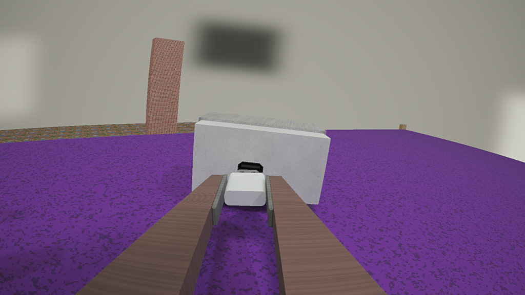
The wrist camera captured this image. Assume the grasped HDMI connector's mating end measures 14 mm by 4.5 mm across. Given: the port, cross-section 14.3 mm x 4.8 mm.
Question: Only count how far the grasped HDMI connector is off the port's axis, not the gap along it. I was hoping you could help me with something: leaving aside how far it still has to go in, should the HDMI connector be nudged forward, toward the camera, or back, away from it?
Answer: forward

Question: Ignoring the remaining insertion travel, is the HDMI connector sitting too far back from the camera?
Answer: Yes.

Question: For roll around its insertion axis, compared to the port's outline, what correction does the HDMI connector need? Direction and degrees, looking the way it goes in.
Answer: Clockwise 5.3°

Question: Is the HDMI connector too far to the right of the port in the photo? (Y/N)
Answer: N

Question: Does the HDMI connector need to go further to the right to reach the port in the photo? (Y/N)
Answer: Y
